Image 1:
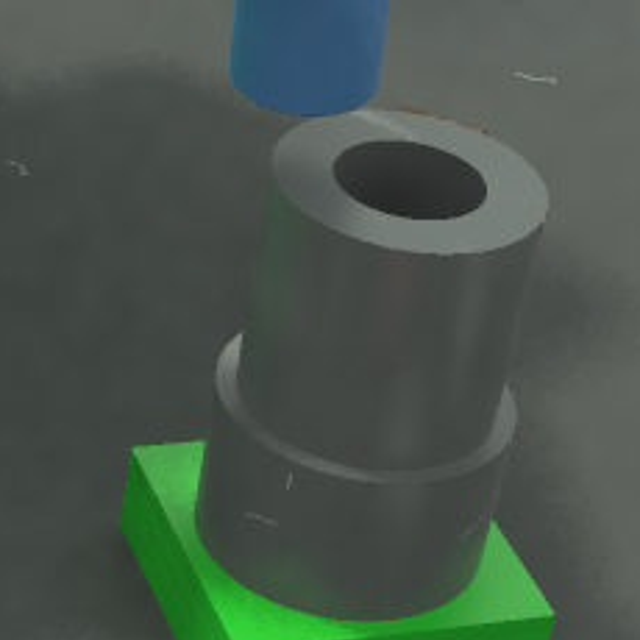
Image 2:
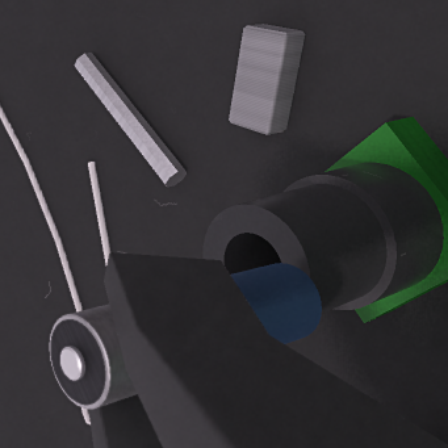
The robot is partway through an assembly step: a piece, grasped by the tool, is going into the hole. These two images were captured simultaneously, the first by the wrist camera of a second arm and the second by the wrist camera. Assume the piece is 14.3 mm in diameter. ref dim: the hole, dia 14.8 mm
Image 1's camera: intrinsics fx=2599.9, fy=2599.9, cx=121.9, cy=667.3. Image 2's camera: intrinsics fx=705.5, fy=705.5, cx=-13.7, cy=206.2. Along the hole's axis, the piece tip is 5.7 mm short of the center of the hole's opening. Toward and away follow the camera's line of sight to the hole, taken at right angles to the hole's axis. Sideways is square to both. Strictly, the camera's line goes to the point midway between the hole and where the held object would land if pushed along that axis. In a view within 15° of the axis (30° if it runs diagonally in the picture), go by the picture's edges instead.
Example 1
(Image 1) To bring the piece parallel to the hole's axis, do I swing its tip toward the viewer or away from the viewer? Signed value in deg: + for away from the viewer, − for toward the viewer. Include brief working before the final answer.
If it were straight, the piece would be seen about 63° from end-on
It's seen about 59° from end-on
Its tail end leans 63 - 59 = 4° toward the viewer, so its tip points away from the viewer
Answer: -4

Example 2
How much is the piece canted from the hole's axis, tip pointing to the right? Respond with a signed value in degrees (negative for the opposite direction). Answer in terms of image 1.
+2

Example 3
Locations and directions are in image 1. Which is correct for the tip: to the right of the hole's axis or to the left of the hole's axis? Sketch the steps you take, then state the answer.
Tip at [303, 79], hole at [409, 179]
Gap along the axis ≈ 5.7 mm
Pushed straight in, it lands at [294, 132]
Its miss has a component of 122.3 px to the left
Scale that way ≈ 10.5 px/mm
Offset = 122.3 / 10.5 = 11.6 mm
Answer: Left

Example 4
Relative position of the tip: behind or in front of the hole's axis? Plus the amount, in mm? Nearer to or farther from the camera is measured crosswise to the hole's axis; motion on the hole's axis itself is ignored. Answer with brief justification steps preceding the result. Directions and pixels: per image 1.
Image 1: tip at [303, 79], hole at [409, 179]
Image 2: tip at [287, 300], hole at [252, 268]
Let g be the gap along the axis, d the offset away from image 1's camera, and s the offset to the right in image 1
s ≈ -11.6 mm
In image 1 it looks 7.3 mm out along the axis: 0.88 g + 0.48 d + 0.01 s = 7.3
In image 2 it looks 7.7 mm across the axis (down is positive): 0.97 d - 0.23 s = 7.7
Solving: g = 5.6 mm, d = 5.2 mm
Answer: Behind, 5.2 mm
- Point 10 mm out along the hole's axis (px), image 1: [429, 83]
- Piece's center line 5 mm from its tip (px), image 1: [309, 32]
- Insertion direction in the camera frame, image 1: [-0.11, 0.76, 0.64]
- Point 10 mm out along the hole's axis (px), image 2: [218, 279]
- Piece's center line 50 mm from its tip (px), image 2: [76, 362]
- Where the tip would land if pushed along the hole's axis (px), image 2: [307, 293]
